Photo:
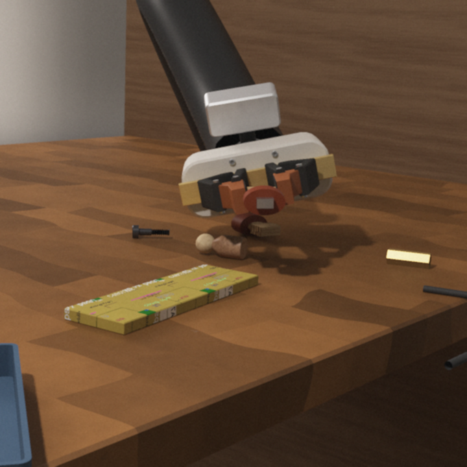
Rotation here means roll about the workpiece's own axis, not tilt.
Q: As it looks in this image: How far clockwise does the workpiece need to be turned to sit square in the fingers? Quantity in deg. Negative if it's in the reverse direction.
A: -11

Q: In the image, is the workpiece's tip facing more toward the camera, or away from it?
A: toward

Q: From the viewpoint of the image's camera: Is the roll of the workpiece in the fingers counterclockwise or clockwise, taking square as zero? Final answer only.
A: clockwise

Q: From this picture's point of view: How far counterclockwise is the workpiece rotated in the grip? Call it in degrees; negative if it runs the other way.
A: -11
